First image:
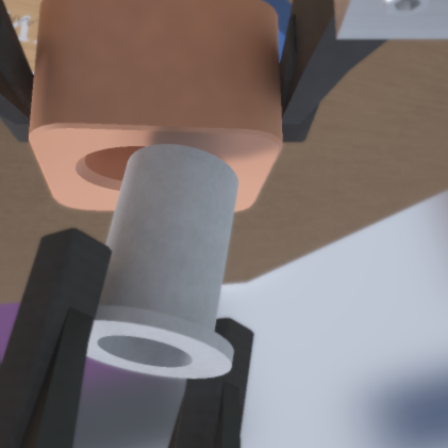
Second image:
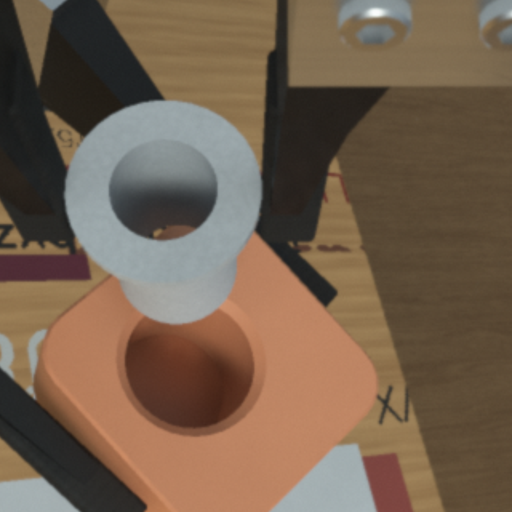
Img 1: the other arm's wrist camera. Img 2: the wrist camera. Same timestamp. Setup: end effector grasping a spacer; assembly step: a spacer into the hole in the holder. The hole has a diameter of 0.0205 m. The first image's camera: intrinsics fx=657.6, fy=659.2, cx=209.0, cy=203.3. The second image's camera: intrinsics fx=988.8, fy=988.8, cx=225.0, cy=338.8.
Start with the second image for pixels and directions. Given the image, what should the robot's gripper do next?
Tilt the spacer's tail end 15 degrees right, pivoting on its tip. Move the spacer 3.6 mm right and 13.2 mm down in the image. Then slide it straight in.
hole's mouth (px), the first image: (142, 171)
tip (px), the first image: (182, 176)
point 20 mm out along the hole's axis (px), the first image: (139, 282)
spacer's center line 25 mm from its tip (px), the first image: (150, 326)
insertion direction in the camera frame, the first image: [0.00, -0.95, 0.30]
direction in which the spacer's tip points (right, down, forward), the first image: [0.16, -0.86, 0.47]
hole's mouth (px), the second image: (192, 360)
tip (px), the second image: (177, 266)
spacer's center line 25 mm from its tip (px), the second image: (165, 201)
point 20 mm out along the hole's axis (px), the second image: (223, 325)
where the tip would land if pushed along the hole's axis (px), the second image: (171, 277)
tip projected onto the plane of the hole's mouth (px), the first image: (183, 147)
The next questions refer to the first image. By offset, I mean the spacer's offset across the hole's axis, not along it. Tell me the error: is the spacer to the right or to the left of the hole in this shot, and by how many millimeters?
To the right, 6.8 millimeters
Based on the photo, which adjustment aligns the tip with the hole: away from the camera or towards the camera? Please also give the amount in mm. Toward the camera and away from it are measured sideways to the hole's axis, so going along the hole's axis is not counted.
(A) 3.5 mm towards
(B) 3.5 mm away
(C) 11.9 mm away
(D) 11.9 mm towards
C
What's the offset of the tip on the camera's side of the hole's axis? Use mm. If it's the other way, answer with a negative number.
11.9
